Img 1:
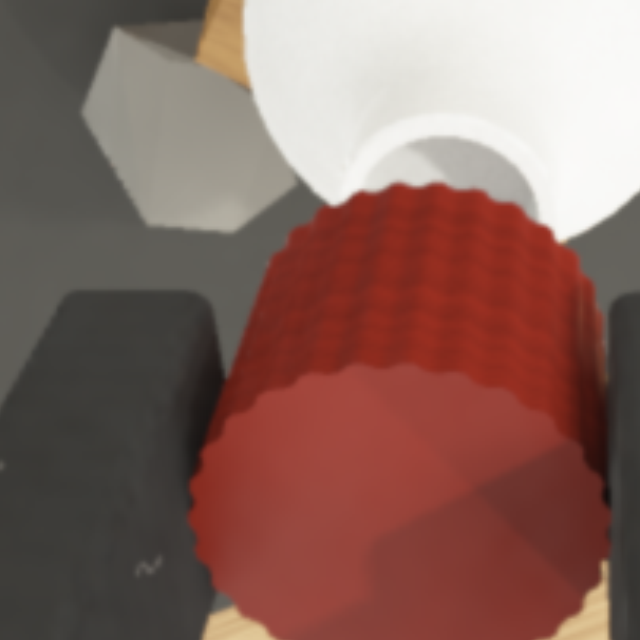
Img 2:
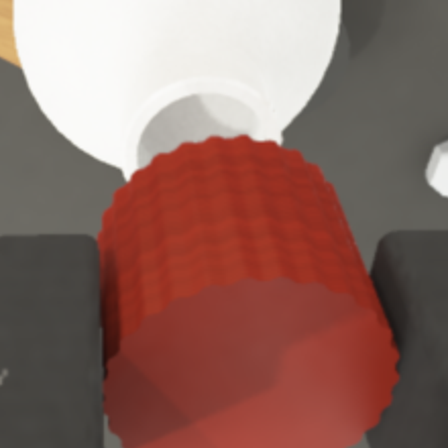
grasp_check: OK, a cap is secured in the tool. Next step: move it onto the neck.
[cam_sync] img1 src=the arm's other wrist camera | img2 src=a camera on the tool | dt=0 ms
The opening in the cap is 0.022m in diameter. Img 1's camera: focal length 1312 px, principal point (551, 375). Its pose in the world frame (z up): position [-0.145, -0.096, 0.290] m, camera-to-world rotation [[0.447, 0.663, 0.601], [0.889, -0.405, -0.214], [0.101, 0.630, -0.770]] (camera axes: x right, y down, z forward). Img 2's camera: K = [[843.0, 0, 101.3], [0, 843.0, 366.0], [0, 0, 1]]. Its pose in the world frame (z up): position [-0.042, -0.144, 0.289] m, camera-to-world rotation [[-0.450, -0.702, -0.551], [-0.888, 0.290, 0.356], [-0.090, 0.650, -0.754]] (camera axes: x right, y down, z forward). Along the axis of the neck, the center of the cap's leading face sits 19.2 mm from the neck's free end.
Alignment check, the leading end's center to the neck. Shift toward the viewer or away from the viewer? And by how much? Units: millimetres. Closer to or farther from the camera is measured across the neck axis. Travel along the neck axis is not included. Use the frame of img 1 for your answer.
0 mm
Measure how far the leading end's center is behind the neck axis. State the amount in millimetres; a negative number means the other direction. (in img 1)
0
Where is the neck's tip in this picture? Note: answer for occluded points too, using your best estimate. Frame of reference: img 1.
(447, 219)
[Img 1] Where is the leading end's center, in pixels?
(430, 335)
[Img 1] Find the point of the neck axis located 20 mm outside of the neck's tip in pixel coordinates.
(429, 343)
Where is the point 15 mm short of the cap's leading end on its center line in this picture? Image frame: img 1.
(413, 455)
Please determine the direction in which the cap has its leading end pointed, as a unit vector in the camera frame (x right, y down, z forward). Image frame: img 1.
[0.01, -0.58, 0.81]
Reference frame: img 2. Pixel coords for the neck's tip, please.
(201, 154)
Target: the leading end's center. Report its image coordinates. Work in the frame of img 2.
(218, 244)
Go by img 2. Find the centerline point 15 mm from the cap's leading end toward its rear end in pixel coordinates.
(236, 335)
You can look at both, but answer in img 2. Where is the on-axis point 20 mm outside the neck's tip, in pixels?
(219, 247)
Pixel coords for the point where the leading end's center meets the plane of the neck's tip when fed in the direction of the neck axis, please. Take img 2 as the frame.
(201, 155)
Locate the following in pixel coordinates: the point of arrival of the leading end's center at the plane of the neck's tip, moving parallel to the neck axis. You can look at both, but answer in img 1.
(447, 217)
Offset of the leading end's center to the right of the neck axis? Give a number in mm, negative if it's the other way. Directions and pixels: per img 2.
0
